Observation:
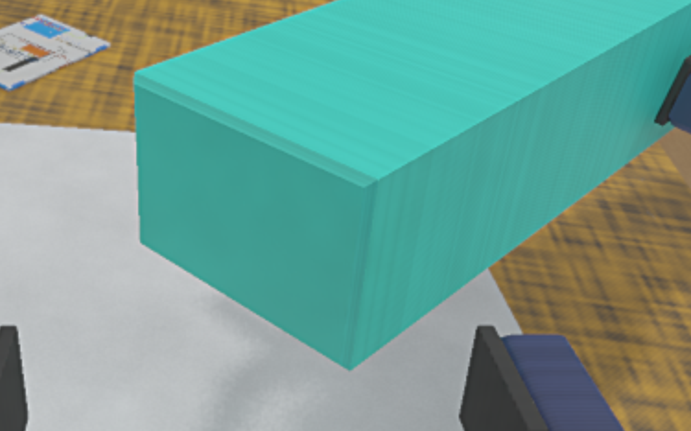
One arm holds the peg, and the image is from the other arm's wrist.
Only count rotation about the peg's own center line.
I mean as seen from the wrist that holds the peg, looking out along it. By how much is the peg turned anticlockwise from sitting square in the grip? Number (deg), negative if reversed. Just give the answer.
-7
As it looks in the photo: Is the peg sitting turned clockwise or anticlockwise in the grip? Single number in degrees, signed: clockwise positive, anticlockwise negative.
-7
